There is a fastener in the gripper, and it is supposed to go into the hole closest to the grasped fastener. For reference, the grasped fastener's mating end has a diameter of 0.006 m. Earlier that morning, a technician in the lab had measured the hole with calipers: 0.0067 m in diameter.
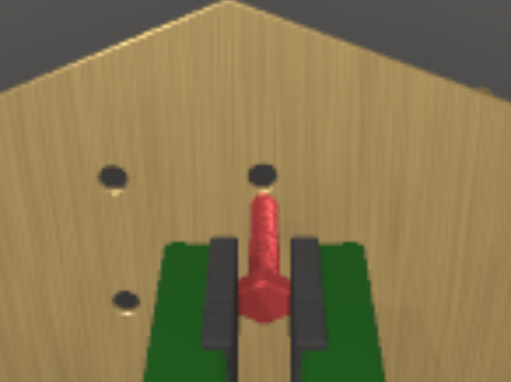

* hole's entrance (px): (262, 177)
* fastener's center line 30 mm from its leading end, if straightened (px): (269, 290)
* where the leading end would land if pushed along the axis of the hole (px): (262, 174)
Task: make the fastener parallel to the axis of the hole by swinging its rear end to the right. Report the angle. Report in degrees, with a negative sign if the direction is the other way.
2
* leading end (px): (264, 205)
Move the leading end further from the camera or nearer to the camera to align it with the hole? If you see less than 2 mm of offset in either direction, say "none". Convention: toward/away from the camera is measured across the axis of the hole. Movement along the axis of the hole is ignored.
none
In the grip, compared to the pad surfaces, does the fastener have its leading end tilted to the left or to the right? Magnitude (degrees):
0°
